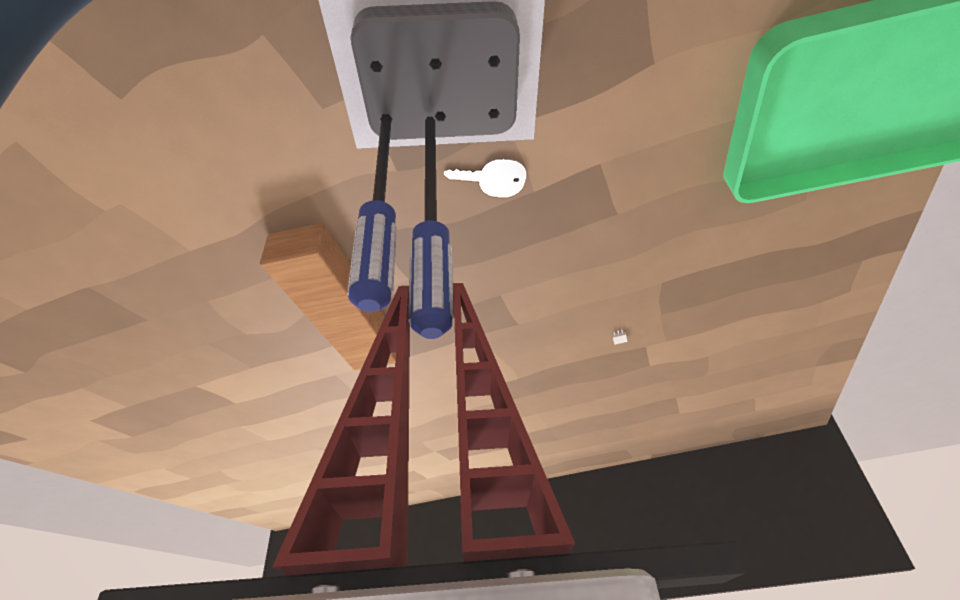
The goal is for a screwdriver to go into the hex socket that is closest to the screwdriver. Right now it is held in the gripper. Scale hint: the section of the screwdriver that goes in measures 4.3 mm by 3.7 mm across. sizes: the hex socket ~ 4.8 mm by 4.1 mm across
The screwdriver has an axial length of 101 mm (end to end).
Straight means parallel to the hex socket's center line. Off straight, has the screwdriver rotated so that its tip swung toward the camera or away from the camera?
Toward the camera
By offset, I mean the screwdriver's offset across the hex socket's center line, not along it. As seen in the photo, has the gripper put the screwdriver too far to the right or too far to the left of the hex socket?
It has put it too far to the left.
